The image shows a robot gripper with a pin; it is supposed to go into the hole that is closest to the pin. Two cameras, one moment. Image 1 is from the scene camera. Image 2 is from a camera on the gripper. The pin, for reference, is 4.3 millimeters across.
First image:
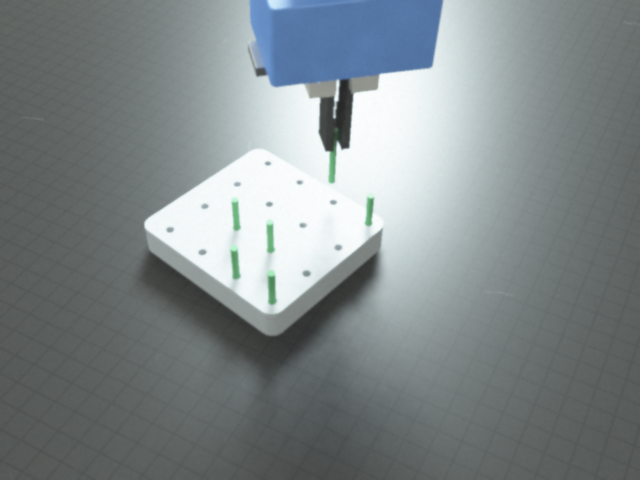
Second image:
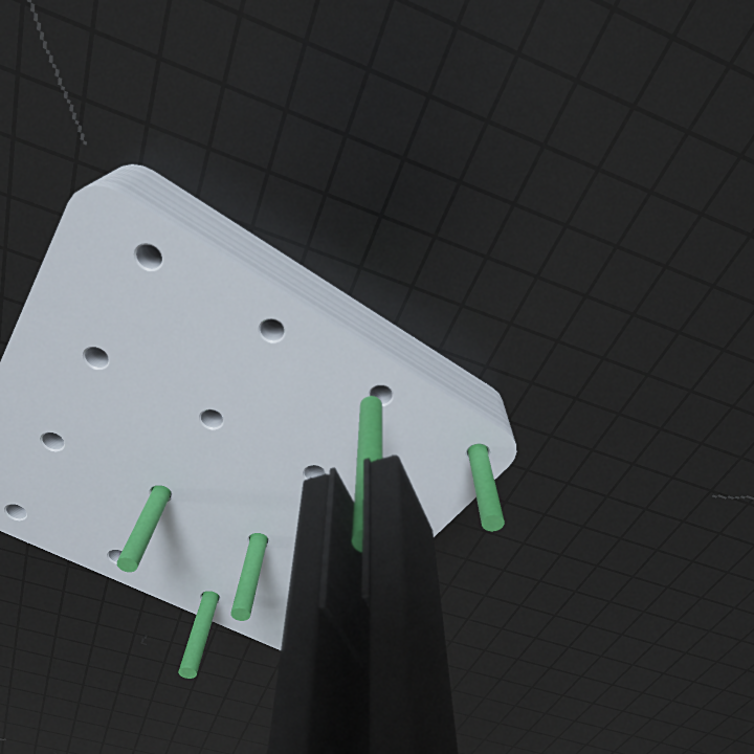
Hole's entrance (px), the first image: (333, 202)
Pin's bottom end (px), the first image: (331, 181)
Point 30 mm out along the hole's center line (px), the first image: (334, 162)
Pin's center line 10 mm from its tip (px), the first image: (332, 167)
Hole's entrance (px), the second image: (381, 395)
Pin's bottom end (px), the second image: (371, 405)
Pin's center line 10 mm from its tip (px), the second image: (370, 435)
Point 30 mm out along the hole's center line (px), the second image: (379, 494)
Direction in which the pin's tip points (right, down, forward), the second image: [0.01, -0.45, 0.89]
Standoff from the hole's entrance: 11.3 mm
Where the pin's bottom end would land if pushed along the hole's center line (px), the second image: (372, 375)
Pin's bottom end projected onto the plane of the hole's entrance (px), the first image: (331, 196)
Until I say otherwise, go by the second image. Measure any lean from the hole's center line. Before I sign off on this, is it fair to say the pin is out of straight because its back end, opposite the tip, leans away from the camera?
No
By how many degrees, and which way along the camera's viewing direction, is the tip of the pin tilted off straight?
4° away from the camera
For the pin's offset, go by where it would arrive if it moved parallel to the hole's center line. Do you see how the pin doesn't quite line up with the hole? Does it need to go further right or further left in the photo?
It needs to go further right.
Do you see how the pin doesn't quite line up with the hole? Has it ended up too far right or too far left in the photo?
It's ended up too far left.
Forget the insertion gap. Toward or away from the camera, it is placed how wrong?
Too much toward the camera
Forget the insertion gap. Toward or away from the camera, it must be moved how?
Away from the camera
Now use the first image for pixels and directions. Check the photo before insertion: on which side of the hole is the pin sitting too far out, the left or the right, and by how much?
The left, 1.4 mm
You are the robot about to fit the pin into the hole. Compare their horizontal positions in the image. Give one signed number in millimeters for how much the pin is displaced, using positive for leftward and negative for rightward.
+1.4 mm
